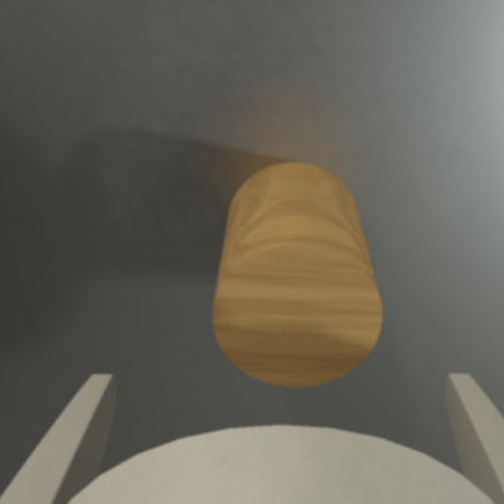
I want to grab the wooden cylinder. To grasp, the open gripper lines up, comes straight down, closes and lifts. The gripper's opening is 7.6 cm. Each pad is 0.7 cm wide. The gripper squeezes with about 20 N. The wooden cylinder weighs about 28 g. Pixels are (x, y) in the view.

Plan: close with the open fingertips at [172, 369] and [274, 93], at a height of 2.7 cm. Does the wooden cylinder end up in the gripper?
No
